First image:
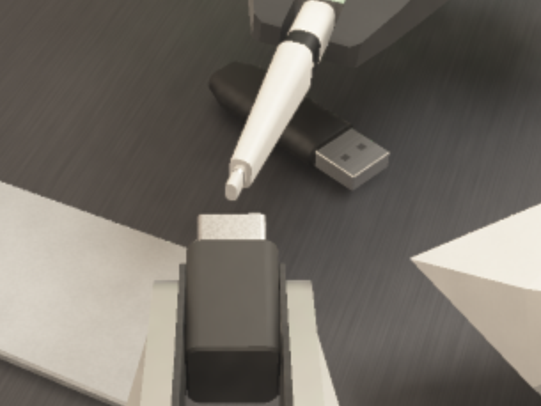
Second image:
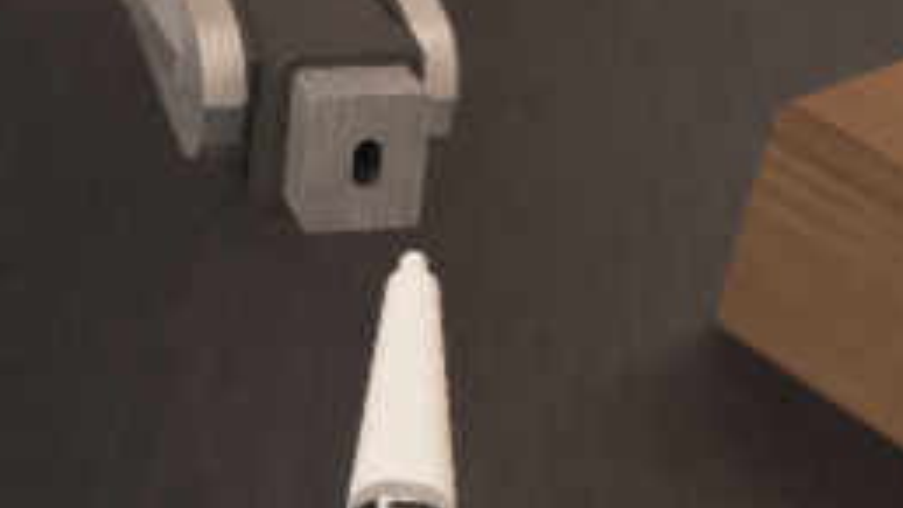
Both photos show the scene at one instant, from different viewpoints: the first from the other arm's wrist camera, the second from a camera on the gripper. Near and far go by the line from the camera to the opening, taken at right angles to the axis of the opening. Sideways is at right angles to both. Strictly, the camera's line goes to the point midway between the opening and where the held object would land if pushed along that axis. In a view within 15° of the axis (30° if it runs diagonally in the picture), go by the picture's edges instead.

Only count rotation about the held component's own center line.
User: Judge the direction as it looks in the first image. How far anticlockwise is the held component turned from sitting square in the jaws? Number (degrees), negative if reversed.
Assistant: 3
